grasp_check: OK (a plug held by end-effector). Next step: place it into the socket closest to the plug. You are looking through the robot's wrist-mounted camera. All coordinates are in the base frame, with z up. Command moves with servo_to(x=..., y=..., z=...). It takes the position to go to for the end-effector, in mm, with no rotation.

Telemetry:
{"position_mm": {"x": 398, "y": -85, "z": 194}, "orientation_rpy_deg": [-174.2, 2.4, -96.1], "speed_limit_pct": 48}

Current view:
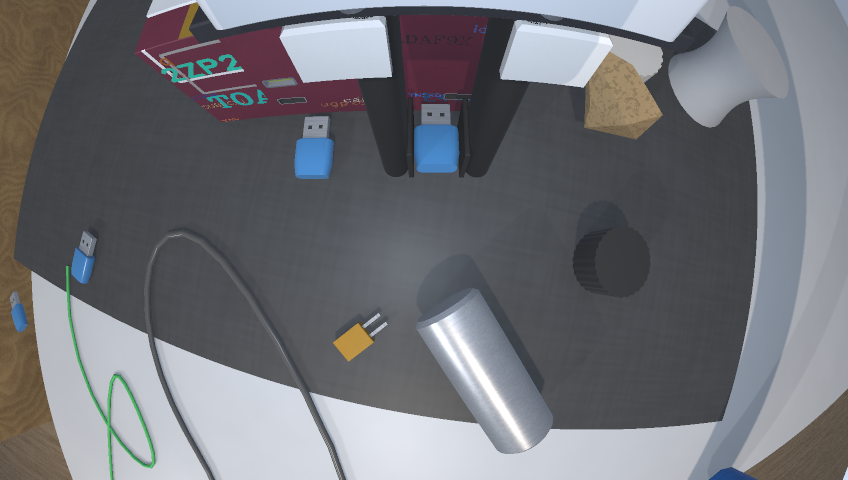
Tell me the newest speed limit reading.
48%
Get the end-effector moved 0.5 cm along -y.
servo_to(x=398, y=-90, z=194)
